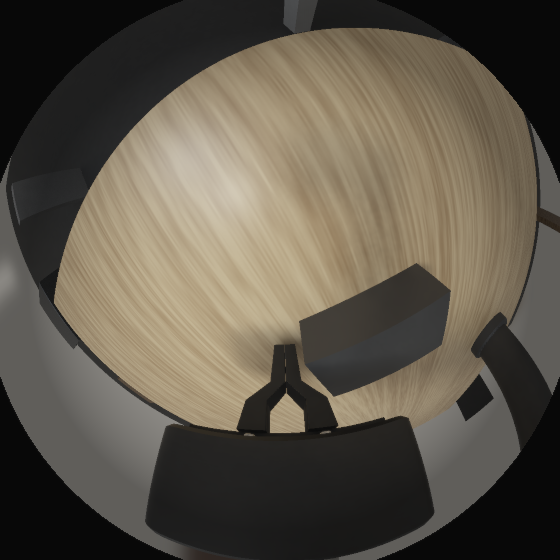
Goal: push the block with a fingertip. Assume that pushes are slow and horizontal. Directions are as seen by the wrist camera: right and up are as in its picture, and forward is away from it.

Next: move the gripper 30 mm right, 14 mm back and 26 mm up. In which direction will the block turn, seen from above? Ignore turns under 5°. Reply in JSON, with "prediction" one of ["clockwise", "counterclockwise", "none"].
{"prediction": "clockwise"}
